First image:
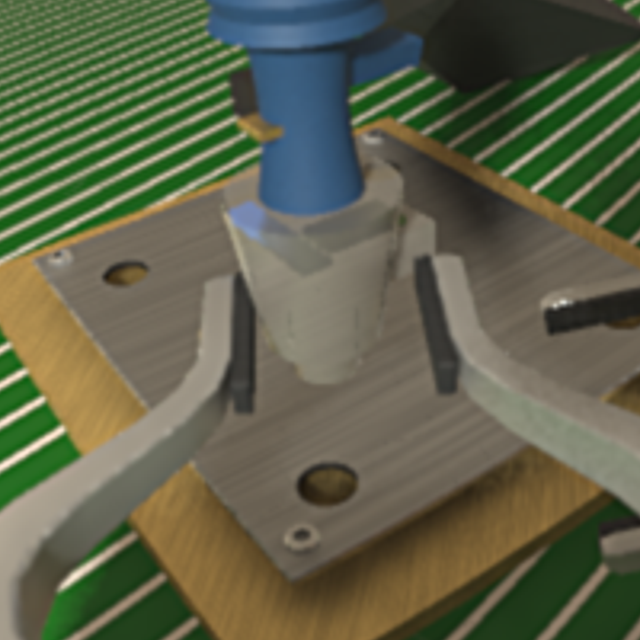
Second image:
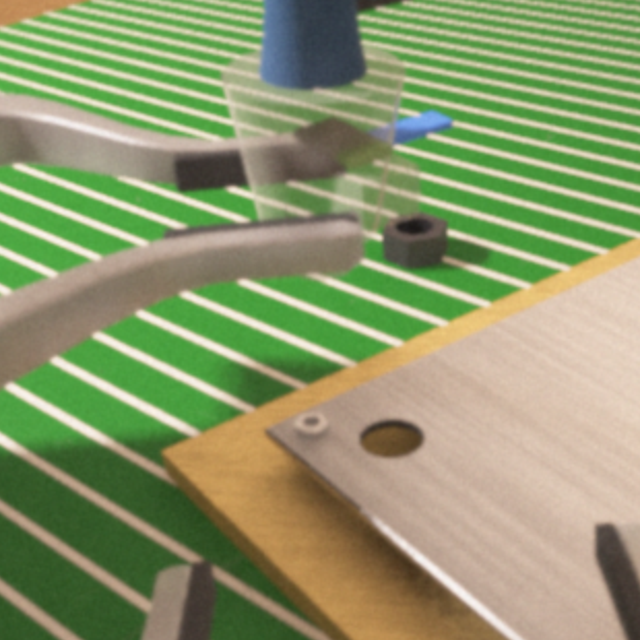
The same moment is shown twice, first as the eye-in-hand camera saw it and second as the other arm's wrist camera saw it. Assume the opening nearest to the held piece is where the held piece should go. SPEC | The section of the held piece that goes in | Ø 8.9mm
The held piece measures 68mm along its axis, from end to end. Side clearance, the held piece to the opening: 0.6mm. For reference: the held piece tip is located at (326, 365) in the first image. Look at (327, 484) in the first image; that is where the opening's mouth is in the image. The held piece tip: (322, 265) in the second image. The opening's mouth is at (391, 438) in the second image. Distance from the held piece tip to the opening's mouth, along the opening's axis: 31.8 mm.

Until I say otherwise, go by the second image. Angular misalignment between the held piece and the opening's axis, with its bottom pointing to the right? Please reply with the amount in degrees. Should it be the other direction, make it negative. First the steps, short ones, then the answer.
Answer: Bottom at (322, 265)
30 mm back along its center line: (312, 45)
If it were straight, that would be at (303, 44)
The difference has a component of 8.8 px to the right
At about 8.28 px/mm, that's 8.8 / 8.28 = 1.1 mm
Its back end leans asin(1.1 / 30) = 2° that way, so its bottom points to the left
Final answer: -2

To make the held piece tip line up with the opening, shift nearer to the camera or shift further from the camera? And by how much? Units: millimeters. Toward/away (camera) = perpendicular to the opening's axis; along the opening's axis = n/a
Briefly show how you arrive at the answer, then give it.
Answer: The second image: bottom at (322, 265), opening at (391, 438)
The first image: bottom at (326, 365), opening at (327, 484)
Let g be the gap along the axis, d the offset away from the second image's camera, and s the offset to the right in the second image
s ≈ -8.4 mm
In the second image it looks 23.9 mm out along the axis: 0.8 g + 0.6 d + 0.02 s = 23.9
In the first image it looks 1.7 mm across the axis (right is positive): -1.0 d + 0.09 s = 1.7
Solving: g = 31.9 mm, d = -2.5 mm
Final answer: 2.5 mm further

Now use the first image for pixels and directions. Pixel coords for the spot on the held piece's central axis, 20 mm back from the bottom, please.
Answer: (315, 237)

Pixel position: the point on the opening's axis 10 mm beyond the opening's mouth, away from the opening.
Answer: (322, 439)

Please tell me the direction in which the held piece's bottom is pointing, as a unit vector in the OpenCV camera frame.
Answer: [0.09, 0.91, 0.40]

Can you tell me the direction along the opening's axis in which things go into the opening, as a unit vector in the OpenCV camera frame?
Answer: [0.11, 0.90, 0.43]

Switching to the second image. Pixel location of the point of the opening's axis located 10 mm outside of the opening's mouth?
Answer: (389, 384)

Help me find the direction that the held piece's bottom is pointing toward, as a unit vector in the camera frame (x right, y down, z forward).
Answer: [0.03, 0.82, 0.57]

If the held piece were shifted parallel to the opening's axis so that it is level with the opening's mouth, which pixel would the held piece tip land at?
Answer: (337, 451)

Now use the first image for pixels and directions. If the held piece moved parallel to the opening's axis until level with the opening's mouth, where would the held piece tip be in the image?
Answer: (342, 521)
